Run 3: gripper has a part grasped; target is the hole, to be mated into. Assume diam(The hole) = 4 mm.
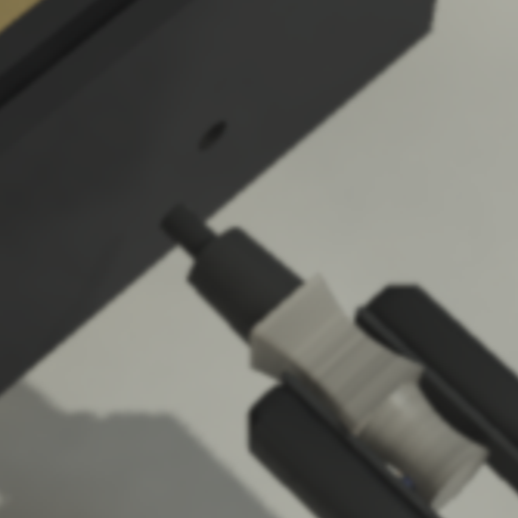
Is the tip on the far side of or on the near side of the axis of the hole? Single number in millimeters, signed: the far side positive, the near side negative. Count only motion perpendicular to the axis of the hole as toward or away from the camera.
-4
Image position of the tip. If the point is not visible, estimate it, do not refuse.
(172,216)
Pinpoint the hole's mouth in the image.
(212,136)
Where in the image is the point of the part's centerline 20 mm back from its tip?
(313,347)
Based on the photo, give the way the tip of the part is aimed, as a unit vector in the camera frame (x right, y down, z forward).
[-0.69, -0.65, 0.32]
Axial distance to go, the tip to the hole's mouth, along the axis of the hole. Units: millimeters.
4 mm
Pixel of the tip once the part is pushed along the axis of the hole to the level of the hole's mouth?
(143,189)
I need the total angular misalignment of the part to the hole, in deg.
0°
